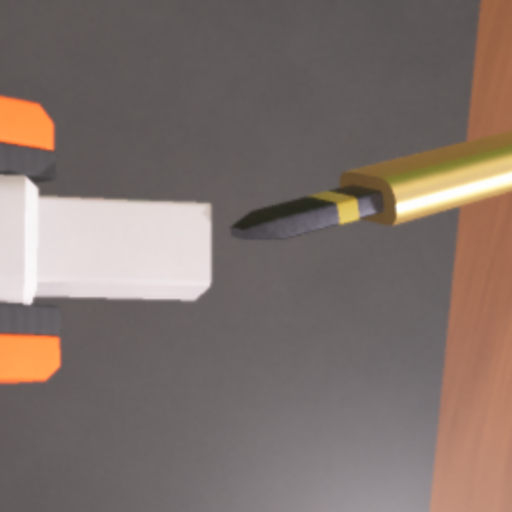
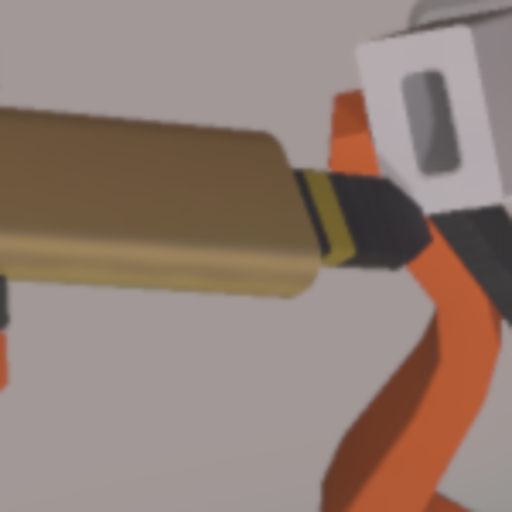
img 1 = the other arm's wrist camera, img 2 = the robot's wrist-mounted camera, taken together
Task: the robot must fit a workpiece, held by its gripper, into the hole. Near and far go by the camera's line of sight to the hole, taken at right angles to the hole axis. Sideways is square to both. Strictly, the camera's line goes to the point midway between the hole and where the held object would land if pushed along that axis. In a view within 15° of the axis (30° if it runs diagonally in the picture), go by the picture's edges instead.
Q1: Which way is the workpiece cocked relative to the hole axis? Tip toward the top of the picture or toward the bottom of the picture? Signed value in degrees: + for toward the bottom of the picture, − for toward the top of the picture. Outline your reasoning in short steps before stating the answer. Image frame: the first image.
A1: Tip at (237, 233)
20 mm back along its center line: (444, 177)
If it were straight, that would be at (479, 242)
The difference has a component of 64.7 px toward the top of the picture
At about 11.99 px/mm, that's 64.7 / 11.99 = 5.4 mm
Its back end leans asin(5.4 / 20) = 16° that way, so its tip points toward the bottom of the picture
Final answer: 16
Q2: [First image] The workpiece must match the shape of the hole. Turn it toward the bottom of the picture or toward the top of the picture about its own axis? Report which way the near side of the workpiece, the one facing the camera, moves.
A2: Up
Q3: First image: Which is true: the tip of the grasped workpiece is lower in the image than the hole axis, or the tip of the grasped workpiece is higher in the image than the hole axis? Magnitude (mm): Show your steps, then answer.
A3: Tip at (237, 233), hole at (202, 253)
Gap along the axis ≈ 2.0 mm
Pushed straight in, it lands at (211, 232)
Its miss has a component of 21.0 px toward the top of the picture
Scale that way ≈ 12.5 px/mm
Offset = 21.0 / 12.5 = 1.7 mm
Final answer: 1.7 mm higher
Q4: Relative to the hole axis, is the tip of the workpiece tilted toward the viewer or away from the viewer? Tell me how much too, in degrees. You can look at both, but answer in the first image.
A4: 17° toward
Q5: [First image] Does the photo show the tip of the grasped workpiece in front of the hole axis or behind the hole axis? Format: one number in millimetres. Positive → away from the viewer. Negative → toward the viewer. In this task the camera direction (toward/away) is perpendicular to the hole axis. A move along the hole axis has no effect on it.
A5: -5.0
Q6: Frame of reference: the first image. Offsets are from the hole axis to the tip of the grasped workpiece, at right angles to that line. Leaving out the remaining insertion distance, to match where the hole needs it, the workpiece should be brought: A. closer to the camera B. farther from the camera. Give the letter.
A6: B
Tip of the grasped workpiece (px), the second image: (422, 226)
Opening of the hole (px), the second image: (429, 123)
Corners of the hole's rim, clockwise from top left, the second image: (397, 76), (440, 68), (461, 170), (417, 177)
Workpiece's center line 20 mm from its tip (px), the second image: (168, 206)
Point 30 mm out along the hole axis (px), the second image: (233, 204)
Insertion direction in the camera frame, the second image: [0.19, -0.22, 0.96]
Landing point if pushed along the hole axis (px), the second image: (433, 220)
